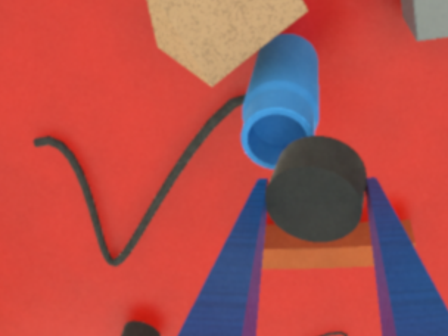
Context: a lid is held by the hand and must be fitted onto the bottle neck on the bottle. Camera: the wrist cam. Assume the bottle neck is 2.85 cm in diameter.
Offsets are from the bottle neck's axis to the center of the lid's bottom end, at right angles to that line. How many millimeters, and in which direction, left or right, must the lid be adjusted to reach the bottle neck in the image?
17 mm, left
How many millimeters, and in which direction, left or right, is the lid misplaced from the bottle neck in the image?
17 mm, right
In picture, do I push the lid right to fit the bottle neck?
No
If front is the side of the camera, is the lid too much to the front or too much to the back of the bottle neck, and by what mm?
Too much to the back, 8 mm.
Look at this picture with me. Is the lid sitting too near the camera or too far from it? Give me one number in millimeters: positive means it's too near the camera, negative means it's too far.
-8 mm
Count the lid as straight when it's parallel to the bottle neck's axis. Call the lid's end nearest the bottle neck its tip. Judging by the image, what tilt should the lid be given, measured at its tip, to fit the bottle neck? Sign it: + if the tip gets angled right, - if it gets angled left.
-10°
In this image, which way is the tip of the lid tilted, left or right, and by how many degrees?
Right, 10 degrees
